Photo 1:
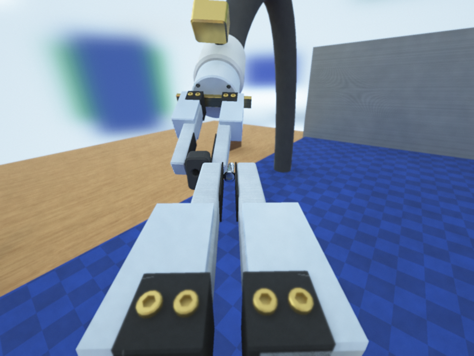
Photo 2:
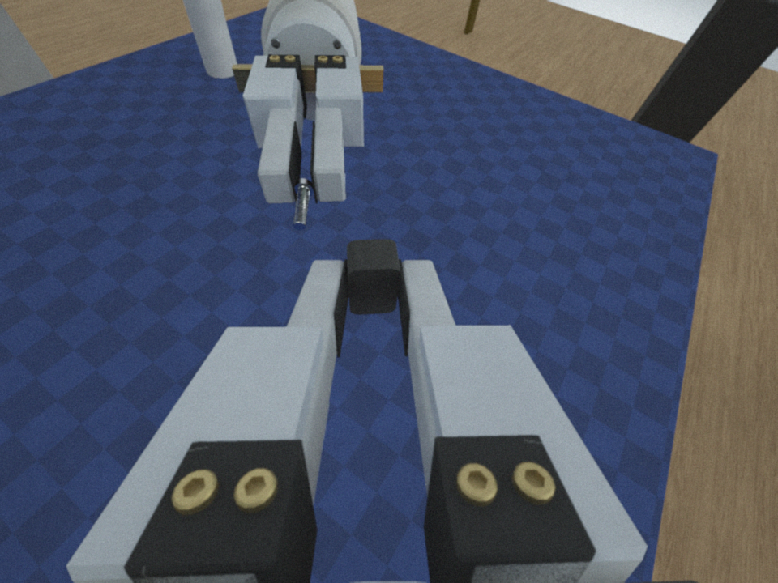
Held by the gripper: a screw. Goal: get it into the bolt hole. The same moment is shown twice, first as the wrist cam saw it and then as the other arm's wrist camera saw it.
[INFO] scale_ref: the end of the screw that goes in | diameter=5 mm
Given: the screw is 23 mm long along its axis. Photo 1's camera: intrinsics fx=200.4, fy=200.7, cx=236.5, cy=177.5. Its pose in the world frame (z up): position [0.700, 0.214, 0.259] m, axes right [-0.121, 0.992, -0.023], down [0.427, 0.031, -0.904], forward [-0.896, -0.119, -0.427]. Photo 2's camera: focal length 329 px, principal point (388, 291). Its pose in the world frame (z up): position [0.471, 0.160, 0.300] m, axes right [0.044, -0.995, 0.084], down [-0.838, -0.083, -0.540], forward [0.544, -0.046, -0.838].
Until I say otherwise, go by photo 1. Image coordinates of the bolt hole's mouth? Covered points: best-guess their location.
(195, 173)

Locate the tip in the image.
(231, 165)

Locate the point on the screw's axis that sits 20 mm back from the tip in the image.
(229, 175)

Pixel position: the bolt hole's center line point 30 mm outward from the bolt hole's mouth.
(188, 192)

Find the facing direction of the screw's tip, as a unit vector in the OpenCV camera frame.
[0.03, -0.38, 0.92]

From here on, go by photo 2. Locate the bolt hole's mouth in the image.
(375, 259)

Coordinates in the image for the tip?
(299, 226)

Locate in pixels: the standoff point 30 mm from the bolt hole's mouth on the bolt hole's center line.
(370, 210)

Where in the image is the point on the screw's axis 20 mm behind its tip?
(303, 189)

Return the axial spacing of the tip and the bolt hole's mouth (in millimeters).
9.5 mm

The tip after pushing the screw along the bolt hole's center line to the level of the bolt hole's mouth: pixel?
(298, 244)

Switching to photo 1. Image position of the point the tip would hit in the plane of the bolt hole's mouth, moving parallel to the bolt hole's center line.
(231, 160)

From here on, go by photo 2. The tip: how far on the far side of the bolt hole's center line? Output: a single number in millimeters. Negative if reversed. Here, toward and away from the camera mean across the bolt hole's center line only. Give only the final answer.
-9.2

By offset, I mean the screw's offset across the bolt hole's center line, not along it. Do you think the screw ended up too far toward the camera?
Yes

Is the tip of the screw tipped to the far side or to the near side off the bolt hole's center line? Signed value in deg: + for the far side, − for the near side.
6

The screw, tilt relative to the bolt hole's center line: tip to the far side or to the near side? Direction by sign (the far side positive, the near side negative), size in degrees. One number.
6

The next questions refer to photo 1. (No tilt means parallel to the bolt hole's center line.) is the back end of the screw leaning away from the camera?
no

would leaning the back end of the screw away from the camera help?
yes
